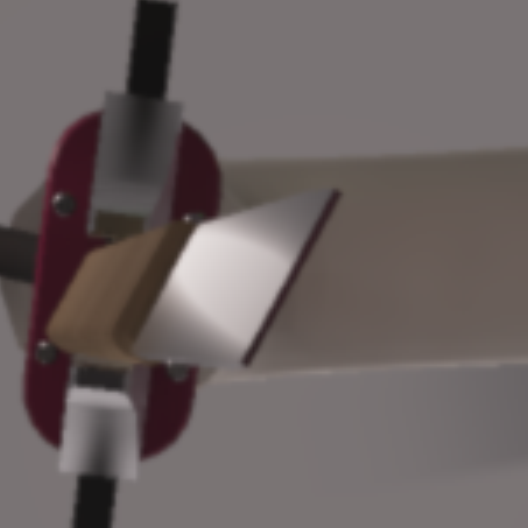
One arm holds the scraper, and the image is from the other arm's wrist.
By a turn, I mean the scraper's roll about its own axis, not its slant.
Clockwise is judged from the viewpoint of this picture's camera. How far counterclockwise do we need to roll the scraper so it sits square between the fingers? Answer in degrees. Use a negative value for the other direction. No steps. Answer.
22

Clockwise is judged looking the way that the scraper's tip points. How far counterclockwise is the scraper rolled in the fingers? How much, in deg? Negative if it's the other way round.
22

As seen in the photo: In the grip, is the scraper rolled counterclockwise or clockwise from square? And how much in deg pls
Clockwise, 22 degrees
